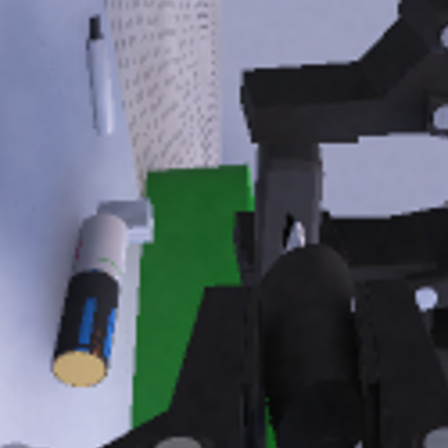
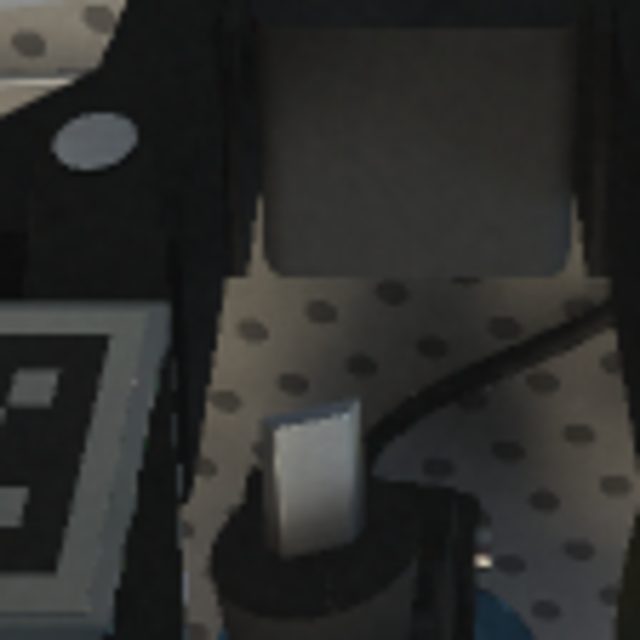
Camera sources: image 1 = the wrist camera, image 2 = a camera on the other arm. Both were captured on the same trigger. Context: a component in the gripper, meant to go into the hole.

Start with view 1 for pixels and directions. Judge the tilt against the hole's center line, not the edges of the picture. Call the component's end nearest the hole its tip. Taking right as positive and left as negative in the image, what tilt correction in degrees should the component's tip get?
2°

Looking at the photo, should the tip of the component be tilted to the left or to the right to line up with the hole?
To the right.

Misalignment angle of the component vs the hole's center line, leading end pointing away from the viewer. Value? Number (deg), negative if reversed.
-1

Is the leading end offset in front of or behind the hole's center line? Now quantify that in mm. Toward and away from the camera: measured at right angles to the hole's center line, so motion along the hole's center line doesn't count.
in front, 11.7 mm

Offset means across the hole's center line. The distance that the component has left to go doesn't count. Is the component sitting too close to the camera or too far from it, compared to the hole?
Too close

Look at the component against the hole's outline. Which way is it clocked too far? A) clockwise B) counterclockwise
A

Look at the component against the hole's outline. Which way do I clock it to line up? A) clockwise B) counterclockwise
B
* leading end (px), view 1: (292, 244)
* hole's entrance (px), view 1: (290, 239)
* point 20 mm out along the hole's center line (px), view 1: (294, 305)
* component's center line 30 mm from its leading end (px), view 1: (311, 374)
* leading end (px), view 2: (310, 414)
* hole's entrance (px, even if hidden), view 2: (452, 235)
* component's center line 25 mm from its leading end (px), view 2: (319, 615)
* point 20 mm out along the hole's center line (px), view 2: (450, 410)
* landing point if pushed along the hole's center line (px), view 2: (303, 222)
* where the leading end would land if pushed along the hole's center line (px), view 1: (287, 177)
